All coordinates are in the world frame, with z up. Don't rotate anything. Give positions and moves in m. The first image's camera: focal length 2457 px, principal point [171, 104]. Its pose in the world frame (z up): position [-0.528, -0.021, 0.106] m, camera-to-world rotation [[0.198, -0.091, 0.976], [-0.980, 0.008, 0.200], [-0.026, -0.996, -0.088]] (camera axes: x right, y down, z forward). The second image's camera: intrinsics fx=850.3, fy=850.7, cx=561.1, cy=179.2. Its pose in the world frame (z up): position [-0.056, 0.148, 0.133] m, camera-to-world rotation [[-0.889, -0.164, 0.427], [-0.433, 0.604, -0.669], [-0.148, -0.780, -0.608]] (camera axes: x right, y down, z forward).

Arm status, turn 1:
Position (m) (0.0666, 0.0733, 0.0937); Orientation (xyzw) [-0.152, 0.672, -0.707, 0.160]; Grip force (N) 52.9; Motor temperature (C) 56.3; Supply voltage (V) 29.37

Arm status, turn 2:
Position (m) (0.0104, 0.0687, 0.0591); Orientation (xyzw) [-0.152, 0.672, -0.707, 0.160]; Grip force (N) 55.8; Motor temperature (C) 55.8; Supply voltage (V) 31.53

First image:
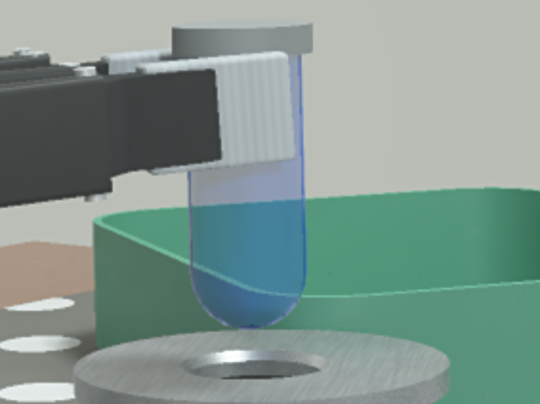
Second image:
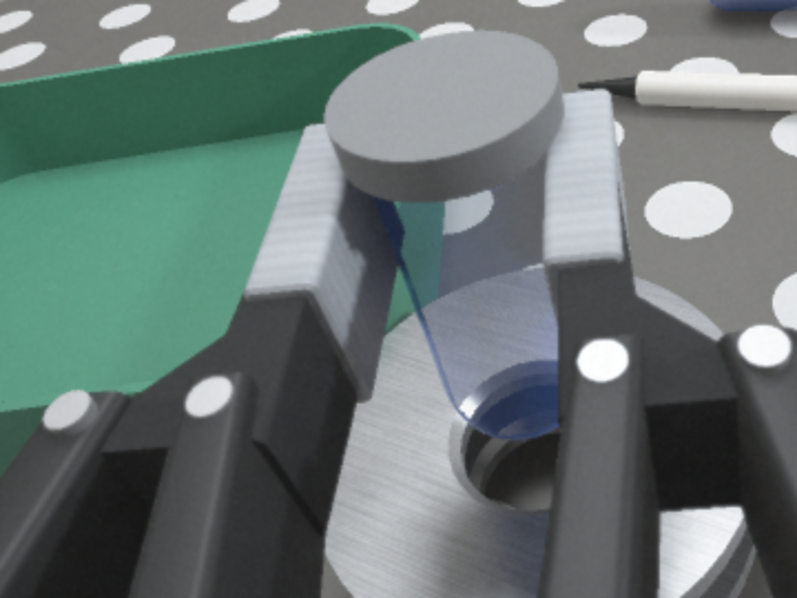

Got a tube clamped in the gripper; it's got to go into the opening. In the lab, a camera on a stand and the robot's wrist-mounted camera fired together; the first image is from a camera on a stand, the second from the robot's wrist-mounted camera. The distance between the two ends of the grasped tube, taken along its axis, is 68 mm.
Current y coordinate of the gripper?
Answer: 0.0687
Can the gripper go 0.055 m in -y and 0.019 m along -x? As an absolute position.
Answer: (-0.0086, 0.0137, 0.0591)
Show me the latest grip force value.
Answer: 55.8 N
